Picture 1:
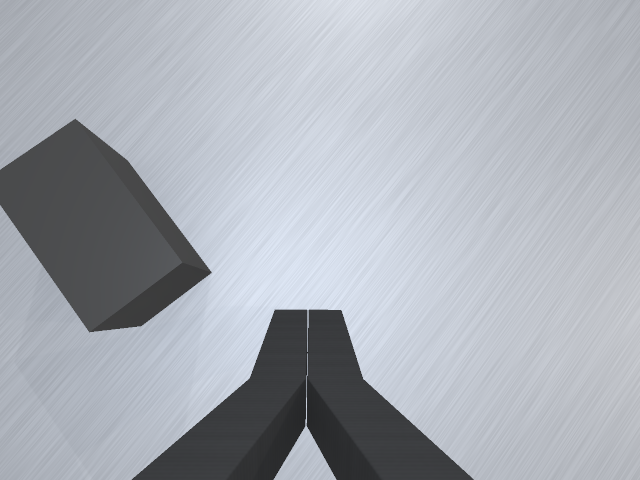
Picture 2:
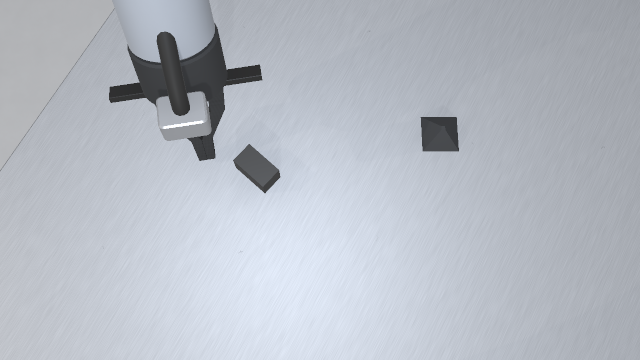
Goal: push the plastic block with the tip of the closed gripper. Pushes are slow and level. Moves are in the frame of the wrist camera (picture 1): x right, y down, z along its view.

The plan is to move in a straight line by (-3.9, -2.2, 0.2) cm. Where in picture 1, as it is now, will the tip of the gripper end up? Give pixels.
(146, 237)

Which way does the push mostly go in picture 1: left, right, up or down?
left

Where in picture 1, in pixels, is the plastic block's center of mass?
(111, 232)

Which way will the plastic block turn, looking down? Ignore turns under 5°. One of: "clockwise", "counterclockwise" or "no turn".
counterclockwise
